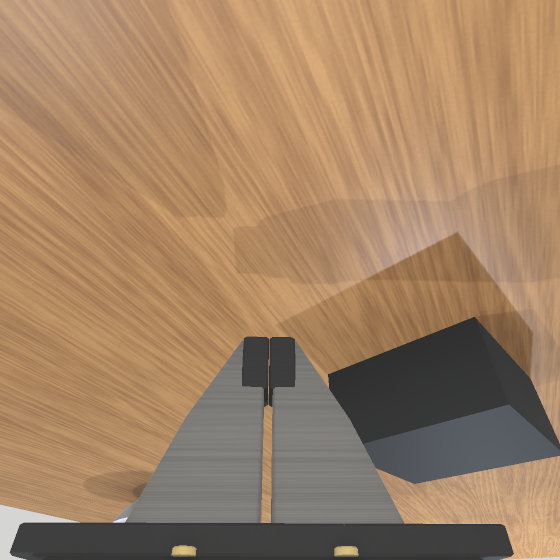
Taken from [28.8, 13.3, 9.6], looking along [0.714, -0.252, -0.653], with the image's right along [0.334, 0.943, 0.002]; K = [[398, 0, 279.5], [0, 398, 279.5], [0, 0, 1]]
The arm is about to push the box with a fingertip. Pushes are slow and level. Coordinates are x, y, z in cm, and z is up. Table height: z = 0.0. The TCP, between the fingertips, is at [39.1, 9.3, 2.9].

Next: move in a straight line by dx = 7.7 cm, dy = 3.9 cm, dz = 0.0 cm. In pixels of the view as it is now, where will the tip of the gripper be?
[416, 418]

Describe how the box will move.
It slides along with almost no turn.

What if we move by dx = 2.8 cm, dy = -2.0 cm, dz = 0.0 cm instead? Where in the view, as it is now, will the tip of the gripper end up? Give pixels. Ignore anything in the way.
[246, 393]

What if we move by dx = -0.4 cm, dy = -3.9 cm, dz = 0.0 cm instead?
[156, 362]

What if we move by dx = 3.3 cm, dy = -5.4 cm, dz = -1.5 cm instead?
[181, 376]

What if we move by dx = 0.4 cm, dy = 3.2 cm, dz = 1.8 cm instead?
[380, 390]

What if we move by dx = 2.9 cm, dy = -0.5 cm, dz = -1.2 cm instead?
[284, 359]

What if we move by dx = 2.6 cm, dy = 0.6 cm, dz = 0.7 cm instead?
[312, 397]
